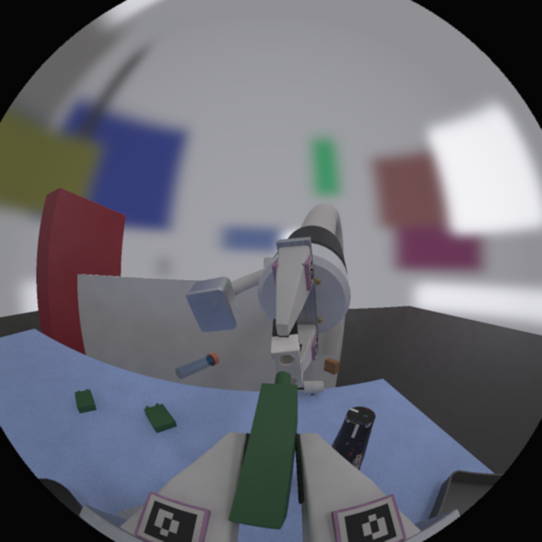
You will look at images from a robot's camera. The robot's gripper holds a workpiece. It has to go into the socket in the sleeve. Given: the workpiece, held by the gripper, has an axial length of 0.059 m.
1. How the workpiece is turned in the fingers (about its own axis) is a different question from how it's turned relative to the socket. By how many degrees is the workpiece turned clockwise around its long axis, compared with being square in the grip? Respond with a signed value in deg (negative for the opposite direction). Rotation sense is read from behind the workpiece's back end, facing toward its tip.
-6
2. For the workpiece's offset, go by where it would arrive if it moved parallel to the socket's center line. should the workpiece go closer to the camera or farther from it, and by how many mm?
farther from the camera, 3 mm
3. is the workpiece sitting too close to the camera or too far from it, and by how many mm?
too close to the camera, 3 mm
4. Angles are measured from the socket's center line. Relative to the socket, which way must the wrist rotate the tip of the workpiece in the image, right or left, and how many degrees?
Left, 5 degrees
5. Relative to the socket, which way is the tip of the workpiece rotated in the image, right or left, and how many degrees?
Right, 5 degrees
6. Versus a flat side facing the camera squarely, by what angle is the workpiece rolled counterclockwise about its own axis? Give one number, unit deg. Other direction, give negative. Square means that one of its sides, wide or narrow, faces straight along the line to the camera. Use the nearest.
6
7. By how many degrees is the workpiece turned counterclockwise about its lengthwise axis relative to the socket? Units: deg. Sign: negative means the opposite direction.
-4
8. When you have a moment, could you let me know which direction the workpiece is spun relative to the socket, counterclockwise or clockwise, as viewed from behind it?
Clockwise
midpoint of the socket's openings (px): (288, 372)
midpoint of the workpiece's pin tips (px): (284, 386)
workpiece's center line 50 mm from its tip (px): (267, 498)
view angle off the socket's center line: 53°
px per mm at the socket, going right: 2.0
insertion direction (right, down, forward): [0.06, -0.40, 0.91]
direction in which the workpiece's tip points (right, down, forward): [0.15, -0.41, 0.90]
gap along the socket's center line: 10 mm
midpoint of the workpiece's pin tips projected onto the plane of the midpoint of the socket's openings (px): (284, 369)
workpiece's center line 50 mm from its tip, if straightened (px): (282, 498)
